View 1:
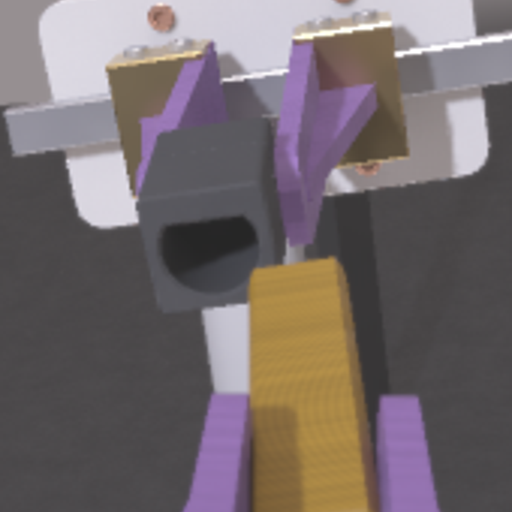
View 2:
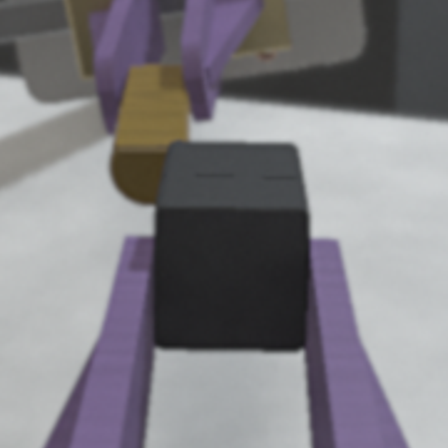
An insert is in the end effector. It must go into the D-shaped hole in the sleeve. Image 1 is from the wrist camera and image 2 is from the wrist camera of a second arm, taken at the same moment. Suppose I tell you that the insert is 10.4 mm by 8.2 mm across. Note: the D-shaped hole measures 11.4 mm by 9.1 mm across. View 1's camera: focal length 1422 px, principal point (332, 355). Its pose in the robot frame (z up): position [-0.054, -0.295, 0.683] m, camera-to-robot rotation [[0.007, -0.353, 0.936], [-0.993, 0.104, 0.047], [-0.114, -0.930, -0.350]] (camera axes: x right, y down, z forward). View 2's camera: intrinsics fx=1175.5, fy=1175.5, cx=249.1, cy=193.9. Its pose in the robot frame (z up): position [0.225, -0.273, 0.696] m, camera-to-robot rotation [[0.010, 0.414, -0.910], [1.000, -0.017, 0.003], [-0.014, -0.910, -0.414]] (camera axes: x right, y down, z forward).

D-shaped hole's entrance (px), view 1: (210, 250)
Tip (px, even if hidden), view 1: (298, 286)
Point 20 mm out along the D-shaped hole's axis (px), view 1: (196, 327)
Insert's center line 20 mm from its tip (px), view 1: (304, 372)
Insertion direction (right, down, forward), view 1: [-0.01, -0.46, 0.89]
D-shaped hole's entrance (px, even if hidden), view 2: (232, 202)
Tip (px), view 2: (149, 169)
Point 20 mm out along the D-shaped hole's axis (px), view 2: (233, 154)
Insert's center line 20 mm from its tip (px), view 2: (153, 128)
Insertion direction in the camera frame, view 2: [0.01, 0.31, -0.95]
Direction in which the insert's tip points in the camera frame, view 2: [0.05, 0.31, -0.95]
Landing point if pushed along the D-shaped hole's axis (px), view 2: (141, 202)
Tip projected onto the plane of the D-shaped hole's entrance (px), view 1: (299, 238)

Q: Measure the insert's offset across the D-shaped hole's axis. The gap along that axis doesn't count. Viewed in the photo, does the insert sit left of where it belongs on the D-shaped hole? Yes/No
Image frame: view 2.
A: Yes

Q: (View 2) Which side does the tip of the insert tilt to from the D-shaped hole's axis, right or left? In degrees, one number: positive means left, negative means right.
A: -2.7

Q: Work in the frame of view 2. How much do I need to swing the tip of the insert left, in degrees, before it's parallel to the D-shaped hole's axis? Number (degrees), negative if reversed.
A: +2.7

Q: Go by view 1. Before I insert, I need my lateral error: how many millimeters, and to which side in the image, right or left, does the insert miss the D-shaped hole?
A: 10.0 mm, right

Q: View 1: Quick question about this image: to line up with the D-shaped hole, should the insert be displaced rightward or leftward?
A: It should be displaced leftward.
